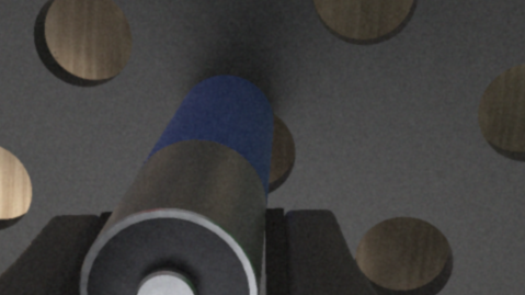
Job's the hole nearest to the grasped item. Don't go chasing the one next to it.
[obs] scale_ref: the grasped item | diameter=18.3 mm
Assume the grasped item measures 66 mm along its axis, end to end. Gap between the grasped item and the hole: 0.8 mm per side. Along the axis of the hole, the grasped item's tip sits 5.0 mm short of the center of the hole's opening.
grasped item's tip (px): (226,121)
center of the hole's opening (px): (246,152)
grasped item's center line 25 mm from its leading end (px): (211,164)
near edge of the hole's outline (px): (262,107)
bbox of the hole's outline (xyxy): [197, 104, 295, 198]
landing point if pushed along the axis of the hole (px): (229,113)
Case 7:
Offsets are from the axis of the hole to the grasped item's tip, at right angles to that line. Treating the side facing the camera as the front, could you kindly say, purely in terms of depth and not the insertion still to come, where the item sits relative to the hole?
In front of it
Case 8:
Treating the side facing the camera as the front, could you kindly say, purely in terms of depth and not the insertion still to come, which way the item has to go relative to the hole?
Toward the back
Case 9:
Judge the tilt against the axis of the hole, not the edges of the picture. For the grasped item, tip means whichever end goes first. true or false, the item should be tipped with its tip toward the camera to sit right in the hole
true
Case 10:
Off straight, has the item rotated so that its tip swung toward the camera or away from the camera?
Away from the camera
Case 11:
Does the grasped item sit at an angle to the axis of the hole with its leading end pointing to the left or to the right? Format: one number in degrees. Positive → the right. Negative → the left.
-2
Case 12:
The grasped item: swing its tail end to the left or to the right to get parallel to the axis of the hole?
left
